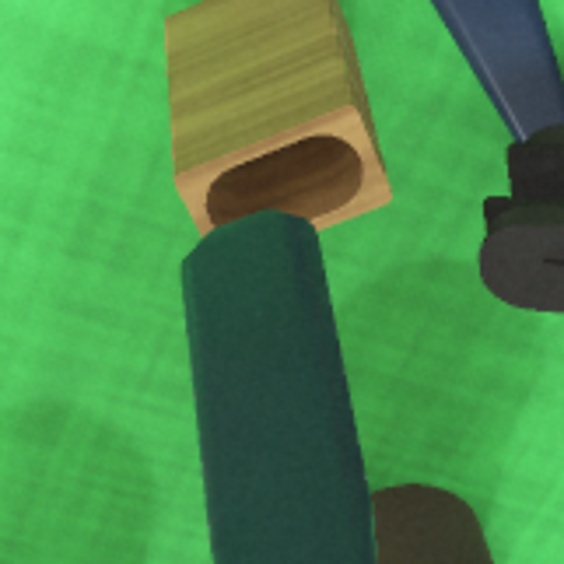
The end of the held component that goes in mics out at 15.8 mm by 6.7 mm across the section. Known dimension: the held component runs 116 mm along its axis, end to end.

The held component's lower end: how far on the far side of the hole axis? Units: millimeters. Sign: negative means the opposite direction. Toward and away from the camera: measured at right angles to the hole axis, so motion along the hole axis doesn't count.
-4.3
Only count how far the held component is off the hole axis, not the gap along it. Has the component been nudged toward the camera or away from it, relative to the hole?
Toward it
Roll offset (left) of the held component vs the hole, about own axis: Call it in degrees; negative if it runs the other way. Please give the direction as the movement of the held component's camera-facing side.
-0.7
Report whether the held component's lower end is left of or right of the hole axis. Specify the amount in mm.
5.1 mm left
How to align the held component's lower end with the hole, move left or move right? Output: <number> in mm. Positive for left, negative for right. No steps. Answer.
-5.1
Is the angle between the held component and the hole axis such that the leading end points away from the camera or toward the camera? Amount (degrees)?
6.3 degrees toward
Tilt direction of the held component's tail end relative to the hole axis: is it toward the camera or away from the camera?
Away
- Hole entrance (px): x=284, y=189
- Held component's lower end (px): x=245, y=232
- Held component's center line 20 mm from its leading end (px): x=264, y=352
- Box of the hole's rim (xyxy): [206, 135, 362, 240]
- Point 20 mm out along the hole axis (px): x=299, y=280
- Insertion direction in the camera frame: [-0.10, -0.67, 0.74]
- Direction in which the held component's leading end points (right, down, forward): [-0.13, -0.74, 0.66]
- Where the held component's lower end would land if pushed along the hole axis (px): x=236, y=162
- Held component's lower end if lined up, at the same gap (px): x=295, y=259
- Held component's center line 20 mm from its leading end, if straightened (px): x=258, y=335
